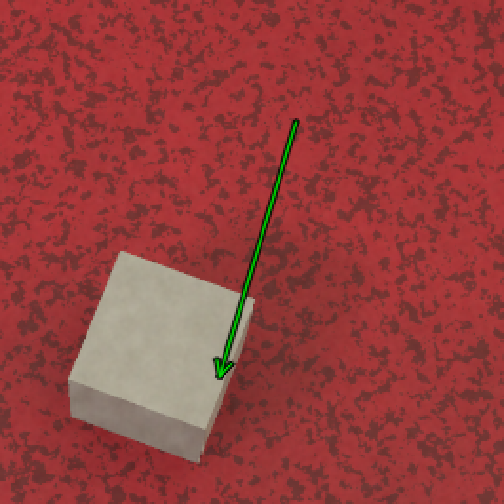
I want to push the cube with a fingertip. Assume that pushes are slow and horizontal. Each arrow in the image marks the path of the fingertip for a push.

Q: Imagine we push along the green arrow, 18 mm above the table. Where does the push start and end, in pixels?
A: From (296, 121) to (219, 376)

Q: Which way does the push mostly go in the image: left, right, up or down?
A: down

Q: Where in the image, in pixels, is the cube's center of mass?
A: (160, 359)

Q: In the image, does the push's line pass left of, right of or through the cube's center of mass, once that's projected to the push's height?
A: Right of it

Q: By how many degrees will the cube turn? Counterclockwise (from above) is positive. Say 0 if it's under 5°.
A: -52
